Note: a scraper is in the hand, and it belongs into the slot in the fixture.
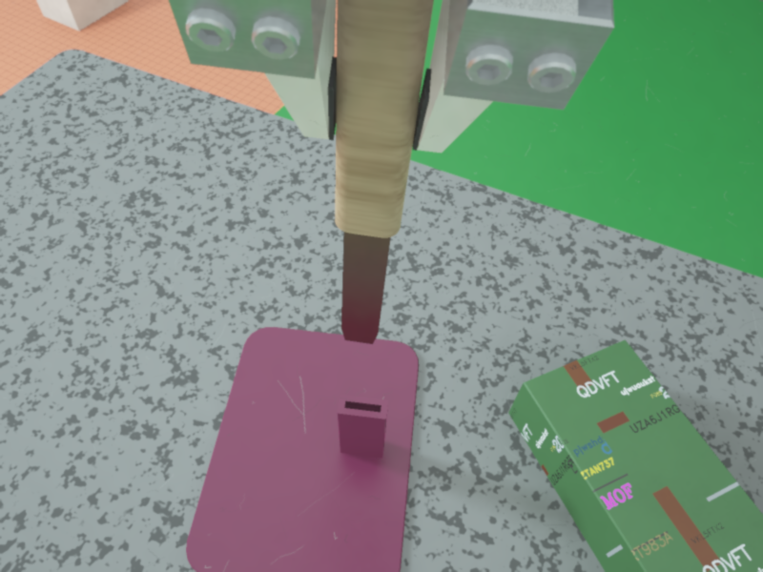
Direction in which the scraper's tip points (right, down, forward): [-0.07, 0.57, 0.82]
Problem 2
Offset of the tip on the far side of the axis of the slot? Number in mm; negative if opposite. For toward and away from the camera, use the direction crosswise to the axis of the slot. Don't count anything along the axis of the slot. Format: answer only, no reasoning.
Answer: 8.9
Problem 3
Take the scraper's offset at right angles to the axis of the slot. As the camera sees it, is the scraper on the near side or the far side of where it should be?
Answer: the far side
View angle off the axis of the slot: 24.3°
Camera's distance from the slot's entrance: 22.8 cm
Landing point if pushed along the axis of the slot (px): (359, 385)
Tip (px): (359, 341)
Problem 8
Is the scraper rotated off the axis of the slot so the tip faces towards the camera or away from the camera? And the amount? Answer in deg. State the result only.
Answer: 1.2° away
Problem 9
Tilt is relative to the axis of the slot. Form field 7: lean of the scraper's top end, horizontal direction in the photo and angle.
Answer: Right, 2.3°
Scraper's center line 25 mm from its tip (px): (362, 301)
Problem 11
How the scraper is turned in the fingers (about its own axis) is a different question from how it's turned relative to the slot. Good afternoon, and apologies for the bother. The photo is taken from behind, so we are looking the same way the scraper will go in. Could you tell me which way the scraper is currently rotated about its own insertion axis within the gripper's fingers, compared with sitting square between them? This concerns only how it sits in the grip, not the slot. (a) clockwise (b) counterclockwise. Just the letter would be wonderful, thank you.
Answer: a
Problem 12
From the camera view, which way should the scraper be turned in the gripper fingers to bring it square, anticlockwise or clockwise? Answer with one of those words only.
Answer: anticlockwise
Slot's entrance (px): (362, 406)
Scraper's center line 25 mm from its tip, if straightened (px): (358, 299)
